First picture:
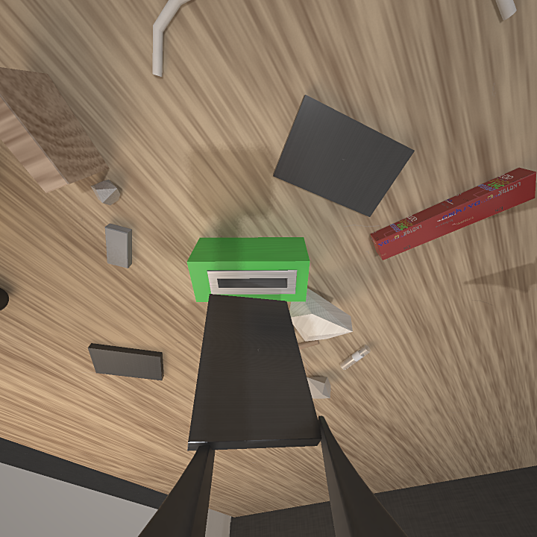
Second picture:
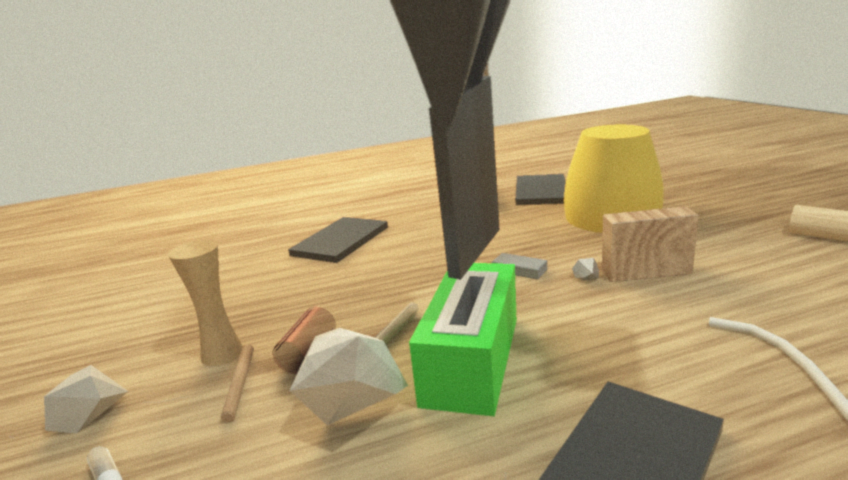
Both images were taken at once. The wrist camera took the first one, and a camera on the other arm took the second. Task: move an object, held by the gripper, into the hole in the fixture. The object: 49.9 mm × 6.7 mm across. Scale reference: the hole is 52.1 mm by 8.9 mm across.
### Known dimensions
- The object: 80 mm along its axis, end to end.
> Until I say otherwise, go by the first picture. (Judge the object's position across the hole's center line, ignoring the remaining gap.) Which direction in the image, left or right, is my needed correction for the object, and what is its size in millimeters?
Right, 1.5 mm
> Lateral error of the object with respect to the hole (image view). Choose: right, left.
Left
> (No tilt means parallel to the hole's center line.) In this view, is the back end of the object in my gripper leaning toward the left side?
No
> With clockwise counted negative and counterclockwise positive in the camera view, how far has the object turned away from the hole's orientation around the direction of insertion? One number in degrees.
-13°
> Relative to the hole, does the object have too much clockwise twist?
Yes.
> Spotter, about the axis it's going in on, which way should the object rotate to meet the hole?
Counterclockwise
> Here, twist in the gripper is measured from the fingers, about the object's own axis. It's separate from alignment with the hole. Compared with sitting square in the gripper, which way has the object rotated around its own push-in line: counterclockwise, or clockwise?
It has rotated clockwise, by 13 degrees.
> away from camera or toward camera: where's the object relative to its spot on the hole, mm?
toward camera, 5.1 mm
